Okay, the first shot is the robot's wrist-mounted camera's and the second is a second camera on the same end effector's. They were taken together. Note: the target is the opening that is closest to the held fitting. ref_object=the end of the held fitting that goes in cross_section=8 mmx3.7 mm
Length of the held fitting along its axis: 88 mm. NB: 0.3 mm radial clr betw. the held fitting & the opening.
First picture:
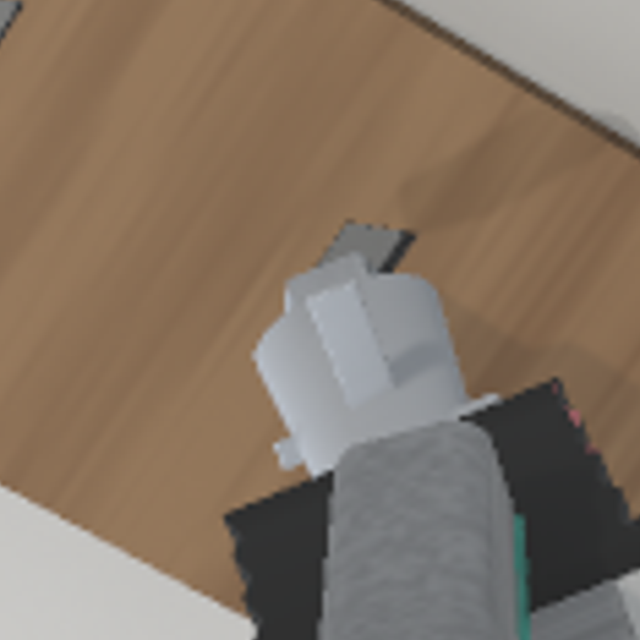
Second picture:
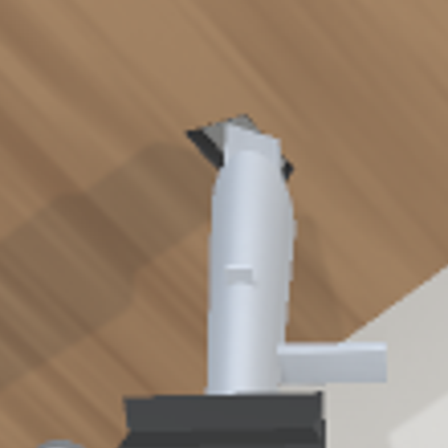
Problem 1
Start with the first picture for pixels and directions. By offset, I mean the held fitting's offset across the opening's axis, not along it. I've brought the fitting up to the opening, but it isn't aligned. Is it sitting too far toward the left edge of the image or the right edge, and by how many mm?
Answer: The left edge, 1.4 mm
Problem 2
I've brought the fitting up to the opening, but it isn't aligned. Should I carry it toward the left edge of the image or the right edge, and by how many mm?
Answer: The right edge, 1.4 mm
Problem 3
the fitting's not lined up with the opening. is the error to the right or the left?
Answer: to the left
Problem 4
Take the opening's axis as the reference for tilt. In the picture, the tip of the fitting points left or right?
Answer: left
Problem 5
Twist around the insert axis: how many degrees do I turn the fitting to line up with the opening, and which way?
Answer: 37°, counterclockwise
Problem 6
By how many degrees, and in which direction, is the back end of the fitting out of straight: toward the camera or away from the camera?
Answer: 2°, toward the camera
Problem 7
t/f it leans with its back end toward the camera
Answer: true
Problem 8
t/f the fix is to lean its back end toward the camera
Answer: false
